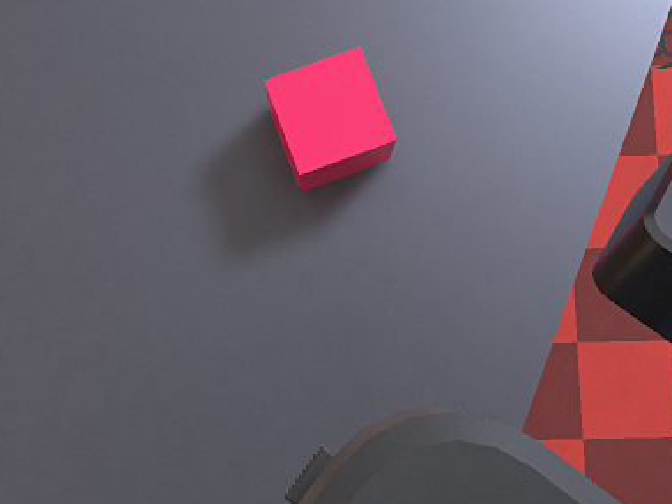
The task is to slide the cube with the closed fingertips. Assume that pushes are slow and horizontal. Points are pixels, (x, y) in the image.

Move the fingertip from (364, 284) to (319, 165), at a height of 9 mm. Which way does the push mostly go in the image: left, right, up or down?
up

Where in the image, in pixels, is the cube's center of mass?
(329, 121)

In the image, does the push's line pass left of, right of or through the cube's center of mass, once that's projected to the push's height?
Left of it

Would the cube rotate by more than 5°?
Yes
